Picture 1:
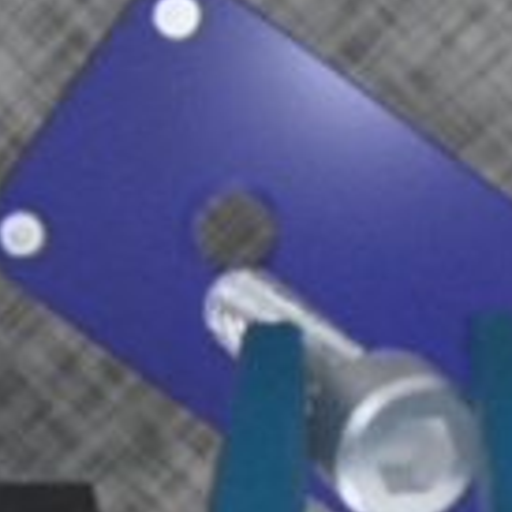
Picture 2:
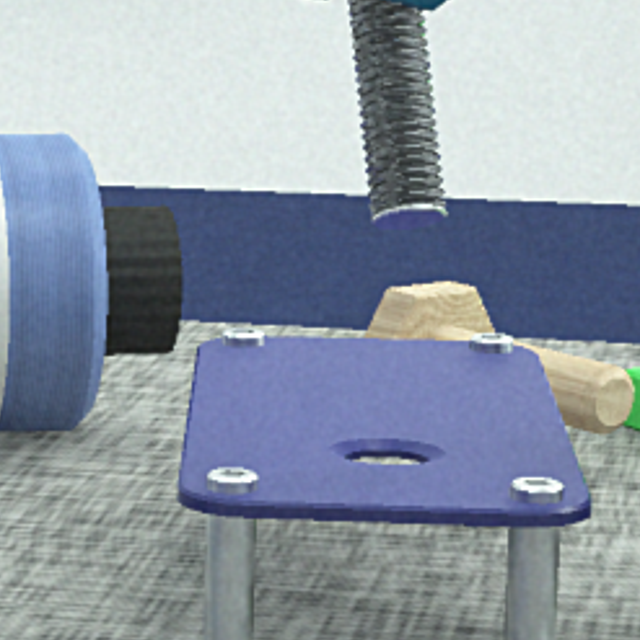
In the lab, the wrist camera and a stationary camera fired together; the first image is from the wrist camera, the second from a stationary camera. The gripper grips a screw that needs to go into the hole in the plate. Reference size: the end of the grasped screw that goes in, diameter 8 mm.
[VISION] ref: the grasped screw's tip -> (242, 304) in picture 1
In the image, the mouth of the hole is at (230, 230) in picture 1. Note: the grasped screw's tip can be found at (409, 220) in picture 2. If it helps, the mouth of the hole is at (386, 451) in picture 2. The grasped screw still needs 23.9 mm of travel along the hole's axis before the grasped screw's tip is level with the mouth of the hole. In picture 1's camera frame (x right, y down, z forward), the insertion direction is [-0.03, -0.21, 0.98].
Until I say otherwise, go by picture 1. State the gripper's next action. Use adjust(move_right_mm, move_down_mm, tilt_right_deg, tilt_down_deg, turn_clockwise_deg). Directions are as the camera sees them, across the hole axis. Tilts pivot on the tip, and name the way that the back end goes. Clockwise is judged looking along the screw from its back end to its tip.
adjust(-3.0, -4.2, -24, -9, 0)
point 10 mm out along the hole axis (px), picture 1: (222, 242)
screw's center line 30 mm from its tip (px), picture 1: (370, 417)
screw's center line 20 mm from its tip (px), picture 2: (389, 40)
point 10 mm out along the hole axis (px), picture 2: (390, 358)
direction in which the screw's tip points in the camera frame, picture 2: [0.05, 0.97, -0.22]
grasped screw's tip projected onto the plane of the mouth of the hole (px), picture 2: (400, 441)
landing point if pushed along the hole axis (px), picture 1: (258, 268)
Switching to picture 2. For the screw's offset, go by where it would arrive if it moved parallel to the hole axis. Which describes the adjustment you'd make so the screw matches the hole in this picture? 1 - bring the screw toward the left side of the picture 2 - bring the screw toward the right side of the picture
1
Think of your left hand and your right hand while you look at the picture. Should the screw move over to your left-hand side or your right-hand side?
It should move over to the left-hand side.
